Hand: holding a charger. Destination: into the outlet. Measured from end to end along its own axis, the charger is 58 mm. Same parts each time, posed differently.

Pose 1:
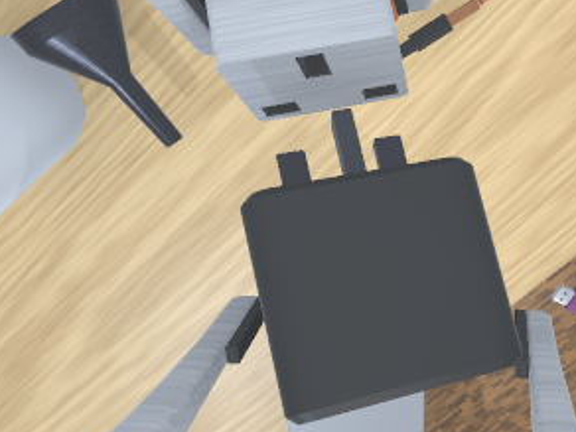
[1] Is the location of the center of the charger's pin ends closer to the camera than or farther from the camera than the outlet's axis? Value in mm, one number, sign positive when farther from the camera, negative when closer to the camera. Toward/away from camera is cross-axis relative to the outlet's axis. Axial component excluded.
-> 7.2

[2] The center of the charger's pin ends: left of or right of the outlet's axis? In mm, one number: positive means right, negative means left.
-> 1.8

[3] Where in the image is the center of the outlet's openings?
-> (322, 82)

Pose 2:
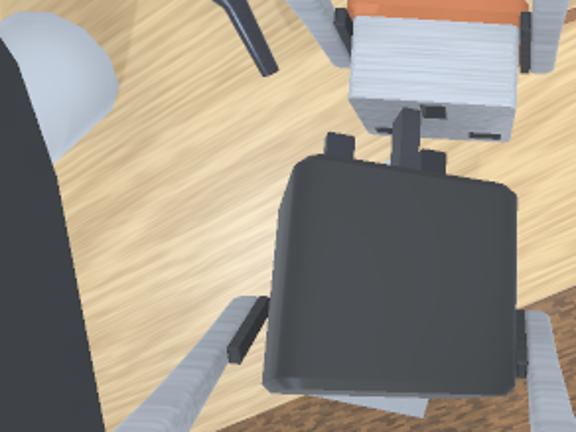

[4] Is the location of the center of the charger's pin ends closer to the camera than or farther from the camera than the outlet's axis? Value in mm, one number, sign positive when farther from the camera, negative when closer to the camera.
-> 1.2

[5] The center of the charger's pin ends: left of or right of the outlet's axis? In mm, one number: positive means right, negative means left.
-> -8.4

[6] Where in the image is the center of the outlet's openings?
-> (436, 122)

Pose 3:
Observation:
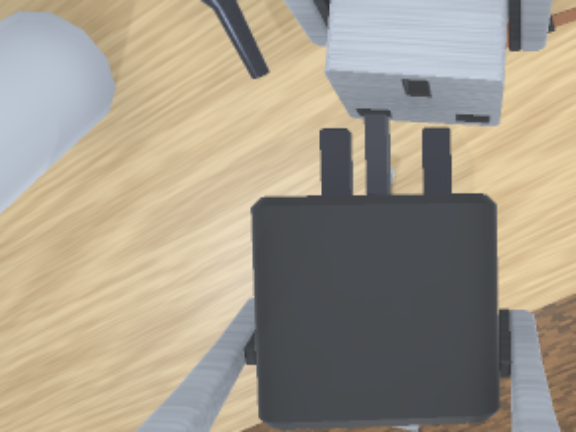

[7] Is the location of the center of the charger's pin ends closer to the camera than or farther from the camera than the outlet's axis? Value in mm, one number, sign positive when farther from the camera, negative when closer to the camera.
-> -0.7

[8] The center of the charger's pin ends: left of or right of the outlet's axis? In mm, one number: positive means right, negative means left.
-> -7.6

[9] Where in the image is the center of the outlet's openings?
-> (420, 101)

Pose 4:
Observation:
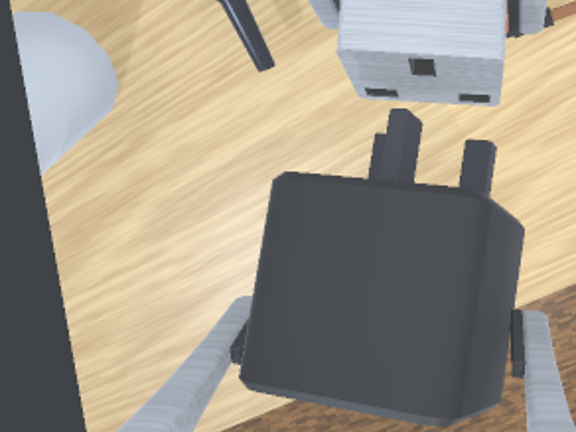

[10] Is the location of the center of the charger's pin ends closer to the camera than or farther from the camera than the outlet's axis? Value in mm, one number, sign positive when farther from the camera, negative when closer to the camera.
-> -5.3

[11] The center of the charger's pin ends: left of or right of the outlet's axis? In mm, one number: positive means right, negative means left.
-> -0.4

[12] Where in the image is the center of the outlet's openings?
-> (425, 80)

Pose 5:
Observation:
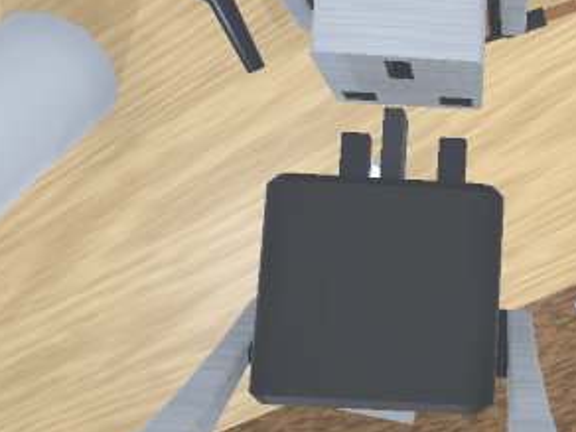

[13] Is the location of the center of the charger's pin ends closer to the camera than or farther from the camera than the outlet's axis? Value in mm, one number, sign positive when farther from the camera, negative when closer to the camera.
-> 0.0

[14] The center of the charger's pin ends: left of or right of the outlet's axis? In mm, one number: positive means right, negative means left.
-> 0.0

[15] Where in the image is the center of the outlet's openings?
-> (403, 83)

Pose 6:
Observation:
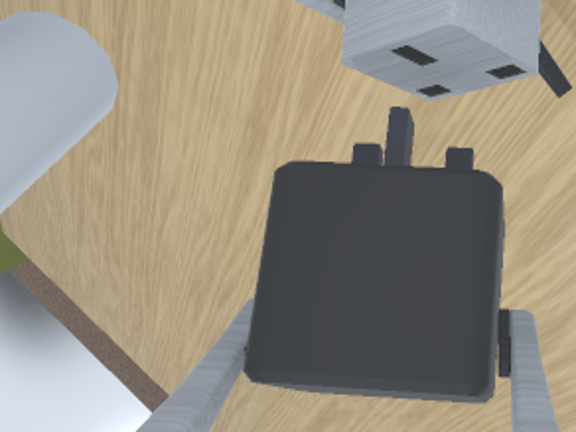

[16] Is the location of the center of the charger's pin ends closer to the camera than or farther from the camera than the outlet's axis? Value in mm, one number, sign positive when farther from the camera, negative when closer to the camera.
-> 5.7

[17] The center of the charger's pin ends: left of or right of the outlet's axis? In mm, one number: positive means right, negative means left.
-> -6.0

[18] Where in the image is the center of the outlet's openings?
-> (439, 68)

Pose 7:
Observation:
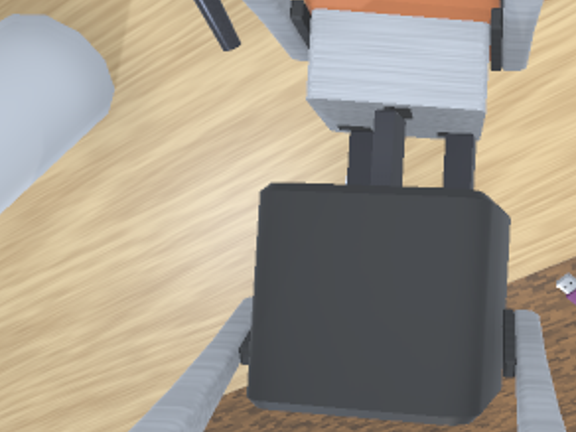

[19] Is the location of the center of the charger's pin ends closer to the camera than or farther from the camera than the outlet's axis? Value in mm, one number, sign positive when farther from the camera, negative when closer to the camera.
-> 0.1

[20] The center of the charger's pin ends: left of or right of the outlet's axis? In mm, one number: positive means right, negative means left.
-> 0.0

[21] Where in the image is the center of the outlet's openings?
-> (401, 122)

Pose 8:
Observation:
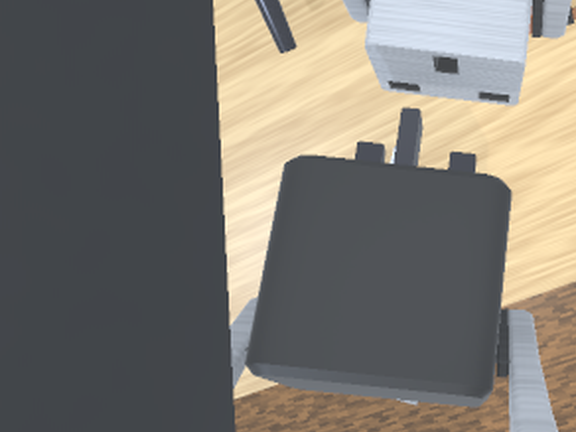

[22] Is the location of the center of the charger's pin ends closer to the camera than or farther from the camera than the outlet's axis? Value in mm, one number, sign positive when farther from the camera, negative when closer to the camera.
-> -1.4

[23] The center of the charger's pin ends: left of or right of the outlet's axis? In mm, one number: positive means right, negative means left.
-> -5.8

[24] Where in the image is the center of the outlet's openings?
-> (447, 77)
